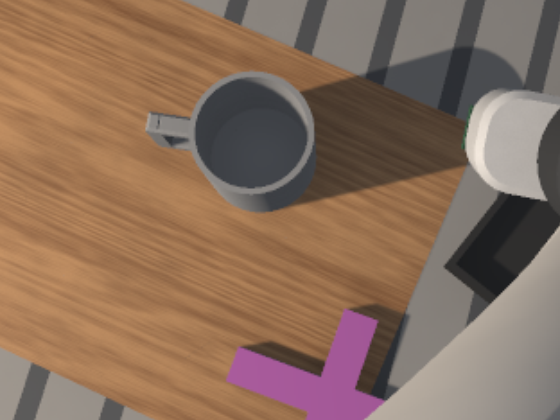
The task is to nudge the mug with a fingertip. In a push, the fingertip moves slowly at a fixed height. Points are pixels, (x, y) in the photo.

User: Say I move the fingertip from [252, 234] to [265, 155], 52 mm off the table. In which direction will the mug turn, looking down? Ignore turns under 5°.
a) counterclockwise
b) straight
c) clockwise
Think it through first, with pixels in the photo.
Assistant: In the photo, it goes mostly up.
The center of mass is at [247, 146]. Projected to the push's height, it's at [245, 140].
The push's line passes right of the center of mass.
Pushing up, right of the center of mass, turns it counterclockwise.
Answer: a
